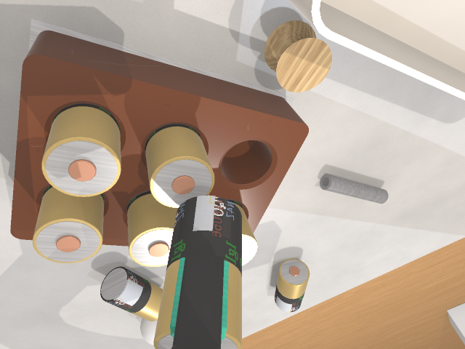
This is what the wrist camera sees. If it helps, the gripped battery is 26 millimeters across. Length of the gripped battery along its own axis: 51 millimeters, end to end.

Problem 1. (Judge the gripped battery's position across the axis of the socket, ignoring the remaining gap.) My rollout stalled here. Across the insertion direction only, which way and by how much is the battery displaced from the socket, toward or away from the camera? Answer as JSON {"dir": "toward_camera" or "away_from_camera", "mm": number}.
{"dir": "toward_camera", "mm": 11.1}
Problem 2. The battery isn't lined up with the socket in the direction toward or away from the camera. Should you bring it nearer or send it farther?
Farther
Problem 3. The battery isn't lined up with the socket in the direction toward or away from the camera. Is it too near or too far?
Too near
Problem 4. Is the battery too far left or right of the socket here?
left
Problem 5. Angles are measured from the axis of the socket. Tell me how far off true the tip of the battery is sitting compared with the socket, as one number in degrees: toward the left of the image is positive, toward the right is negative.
-17°
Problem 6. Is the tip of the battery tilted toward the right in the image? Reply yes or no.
yes
